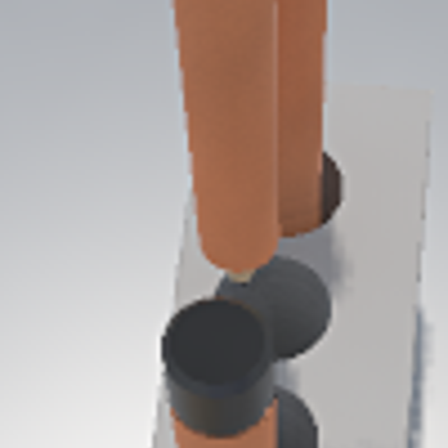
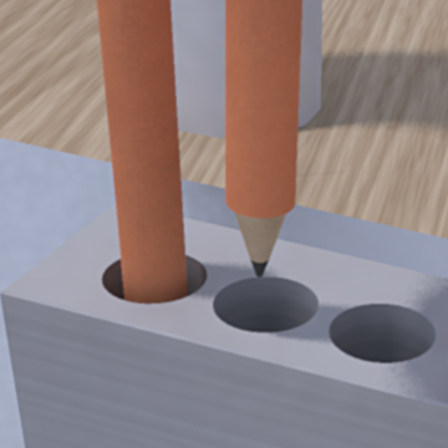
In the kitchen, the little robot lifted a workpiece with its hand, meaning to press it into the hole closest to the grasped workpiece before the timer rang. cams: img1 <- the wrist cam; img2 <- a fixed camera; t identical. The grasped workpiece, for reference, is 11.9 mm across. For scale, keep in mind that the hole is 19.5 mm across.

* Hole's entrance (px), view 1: (271, 308)
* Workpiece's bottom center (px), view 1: (241, 283)
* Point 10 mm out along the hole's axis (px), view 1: (270, 277)
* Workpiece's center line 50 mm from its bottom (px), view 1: (230, 98)
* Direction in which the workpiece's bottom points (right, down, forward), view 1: [0.01, 0.39, 0.92]
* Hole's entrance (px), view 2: (266, 303)
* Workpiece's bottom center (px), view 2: (259, 275)
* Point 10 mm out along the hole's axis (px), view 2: (265, 257)
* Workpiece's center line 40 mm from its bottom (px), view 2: (263, 61)
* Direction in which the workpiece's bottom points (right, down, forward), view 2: [-0.11, 0.83, 0.55]
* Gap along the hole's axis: 9 mm
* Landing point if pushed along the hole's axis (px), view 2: (260, 316)
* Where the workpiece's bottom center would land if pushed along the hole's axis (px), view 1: (243, 310)
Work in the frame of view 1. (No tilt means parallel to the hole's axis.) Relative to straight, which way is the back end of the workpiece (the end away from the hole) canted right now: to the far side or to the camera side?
Camera side
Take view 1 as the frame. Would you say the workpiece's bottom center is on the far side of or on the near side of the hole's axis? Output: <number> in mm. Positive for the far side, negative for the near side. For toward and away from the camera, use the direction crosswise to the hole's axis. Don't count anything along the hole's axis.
0
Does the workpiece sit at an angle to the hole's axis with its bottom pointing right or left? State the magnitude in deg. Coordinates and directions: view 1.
0 deg
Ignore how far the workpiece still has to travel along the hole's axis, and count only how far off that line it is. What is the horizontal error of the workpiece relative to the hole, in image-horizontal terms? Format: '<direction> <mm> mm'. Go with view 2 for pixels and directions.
left 1 mm
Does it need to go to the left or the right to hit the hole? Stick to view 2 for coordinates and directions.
right
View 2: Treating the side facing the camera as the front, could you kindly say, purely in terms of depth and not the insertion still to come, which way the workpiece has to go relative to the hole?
Toward the back
